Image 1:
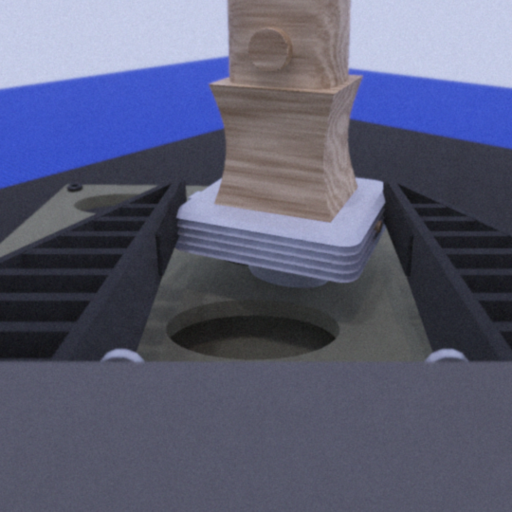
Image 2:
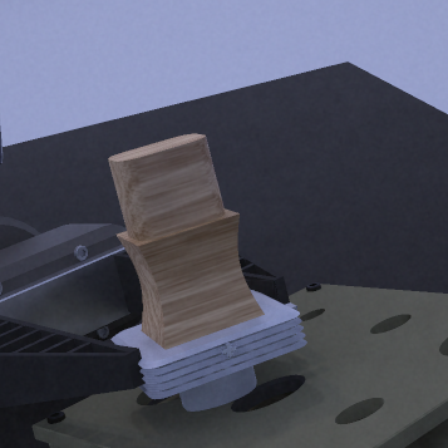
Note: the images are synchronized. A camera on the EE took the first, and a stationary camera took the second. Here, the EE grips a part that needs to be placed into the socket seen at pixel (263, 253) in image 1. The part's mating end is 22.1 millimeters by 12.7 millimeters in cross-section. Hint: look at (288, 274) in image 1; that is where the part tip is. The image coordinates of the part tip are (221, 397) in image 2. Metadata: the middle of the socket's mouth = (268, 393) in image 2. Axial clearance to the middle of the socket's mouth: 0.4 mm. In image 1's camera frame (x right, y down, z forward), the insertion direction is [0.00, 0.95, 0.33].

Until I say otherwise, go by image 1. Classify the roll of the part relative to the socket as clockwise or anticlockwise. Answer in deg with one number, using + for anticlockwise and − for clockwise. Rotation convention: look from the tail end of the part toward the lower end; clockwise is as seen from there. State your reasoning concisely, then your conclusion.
Across its lower end, its midline runs from (252, 266) to (326, 281)
Matched to the socket, that would run from (248, 273) to (328, 274)
So it's rolled about 20° clockwise
Answer: -20
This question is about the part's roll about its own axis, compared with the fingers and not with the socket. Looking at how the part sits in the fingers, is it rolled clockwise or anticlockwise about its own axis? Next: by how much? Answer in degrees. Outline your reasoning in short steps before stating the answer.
Across its lower end, its midline runs from (252, 266) to (326, 281)
Square in the fingers, that would run from (248, 274) to (328, 274)
So it's rolled about 22° clockwise
Answer: clockwise, 22°
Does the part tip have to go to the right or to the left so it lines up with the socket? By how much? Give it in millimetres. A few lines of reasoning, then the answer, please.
Lower end at (288, 274), socket at (263, 253)
Gap along the axis ≈ 0.4 mm
Pushed straight in, it lands at (288, 275)
Its miss has a component of 25.1 px to the right
Scale that way ≈ 3.71 px/mm
Offset = 25.1 / 3.71 = 6.8 mm
Answer: left, 6.8 mm
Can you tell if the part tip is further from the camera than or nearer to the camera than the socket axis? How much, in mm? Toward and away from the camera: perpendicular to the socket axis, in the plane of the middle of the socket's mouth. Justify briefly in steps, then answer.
Image 1: lower end at (288, 274), socket at (263, 253)
Image 2: lower end at (221, 397), socket at (268, 393)
Let g be the gap along the axis, d the offset away from image 1's camera, and s the offset to the right in image 1
s ≈ 6.8 mm
In image 1 it looks -5.4 mm out along the axis: 0.89 g + 0.46 d - 0.01 s = -5.4
In image 2 it looks 2.2 mm out along the axis: 0.94 g - 0.27 d - 0.22 s = 2.2
Solving: g = 0.4 mm, d = -12.3 mm
Answer: nearer, 12.3 mm
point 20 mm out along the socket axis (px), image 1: (262, 186)
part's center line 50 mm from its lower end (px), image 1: (289, 81)
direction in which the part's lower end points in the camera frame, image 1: [0.00, 0.95, 0.33]
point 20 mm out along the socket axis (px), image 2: (251, 324)
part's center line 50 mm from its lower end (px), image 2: (176, 226)
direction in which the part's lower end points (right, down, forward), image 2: [0.24, 0.96, 0.13]
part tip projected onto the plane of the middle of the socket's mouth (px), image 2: (221, 398)
